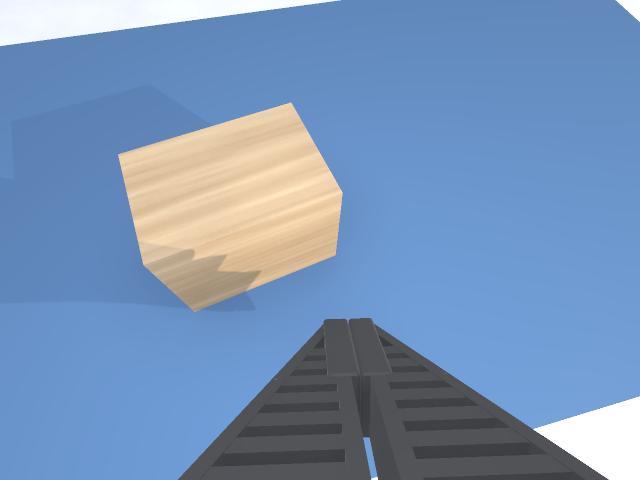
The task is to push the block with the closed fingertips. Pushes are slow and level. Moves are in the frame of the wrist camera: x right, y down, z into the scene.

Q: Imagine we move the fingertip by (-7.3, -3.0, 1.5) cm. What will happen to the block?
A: It slides, and turns clockwise by about 30° (seen from above).

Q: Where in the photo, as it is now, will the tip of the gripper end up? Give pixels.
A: (133, 242)

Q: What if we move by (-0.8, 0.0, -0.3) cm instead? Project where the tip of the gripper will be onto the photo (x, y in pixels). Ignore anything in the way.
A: (321, 347)

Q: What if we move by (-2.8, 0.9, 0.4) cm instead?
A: (257, 369)
